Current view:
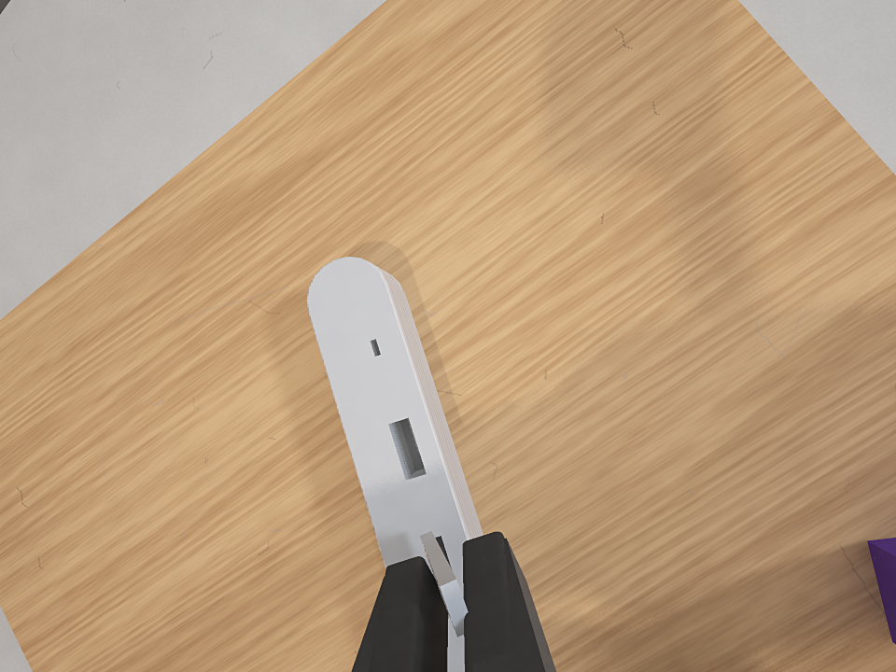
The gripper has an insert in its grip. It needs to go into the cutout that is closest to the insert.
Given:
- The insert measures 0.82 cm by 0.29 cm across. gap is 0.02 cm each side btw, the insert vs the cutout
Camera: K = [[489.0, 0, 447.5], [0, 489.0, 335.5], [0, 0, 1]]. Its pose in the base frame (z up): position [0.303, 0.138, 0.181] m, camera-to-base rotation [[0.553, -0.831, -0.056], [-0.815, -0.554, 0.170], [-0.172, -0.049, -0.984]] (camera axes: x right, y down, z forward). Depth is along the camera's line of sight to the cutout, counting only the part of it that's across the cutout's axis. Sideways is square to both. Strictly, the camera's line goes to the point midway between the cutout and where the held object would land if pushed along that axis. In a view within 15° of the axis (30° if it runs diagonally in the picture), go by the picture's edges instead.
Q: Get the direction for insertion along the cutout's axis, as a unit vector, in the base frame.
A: [0.00, 0.00, -1.00]
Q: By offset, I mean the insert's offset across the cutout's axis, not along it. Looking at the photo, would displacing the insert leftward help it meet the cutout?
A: No
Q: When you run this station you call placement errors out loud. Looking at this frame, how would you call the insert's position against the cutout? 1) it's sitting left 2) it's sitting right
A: 1
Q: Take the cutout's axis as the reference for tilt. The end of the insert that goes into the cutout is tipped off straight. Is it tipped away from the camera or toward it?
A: away
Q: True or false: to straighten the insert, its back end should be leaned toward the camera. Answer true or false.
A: false
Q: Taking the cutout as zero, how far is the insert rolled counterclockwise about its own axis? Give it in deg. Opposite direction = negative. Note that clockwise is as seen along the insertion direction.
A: 2
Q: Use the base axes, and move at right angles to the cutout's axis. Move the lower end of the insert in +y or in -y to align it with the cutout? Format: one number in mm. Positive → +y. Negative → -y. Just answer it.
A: -3
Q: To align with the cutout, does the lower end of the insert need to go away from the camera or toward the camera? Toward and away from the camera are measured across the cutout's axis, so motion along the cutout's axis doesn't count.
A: Away
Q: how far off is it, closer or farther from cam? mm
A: closer, 3 mm
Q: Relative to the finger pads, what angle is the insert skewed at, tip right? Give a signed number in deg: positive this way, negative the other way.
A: -20
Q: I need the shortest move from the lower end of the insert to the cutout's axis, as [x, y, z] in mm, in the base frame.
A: [-2.6, -2.6, 0.0]
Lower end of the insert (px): [431, 550]
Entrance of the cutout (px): [440, 554]
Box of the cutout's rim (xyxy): [428, 535, 452, 573]
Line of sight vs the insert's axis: 16°
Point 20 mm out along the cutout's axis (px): [422, 593]
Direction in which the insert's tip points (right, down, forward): [-0.15, 0.16, 0.98]
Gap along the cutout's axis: 7 mm
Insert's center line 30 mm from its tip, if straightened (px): [395, 618]
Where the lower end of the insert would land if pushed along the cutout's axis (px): [437, 539]
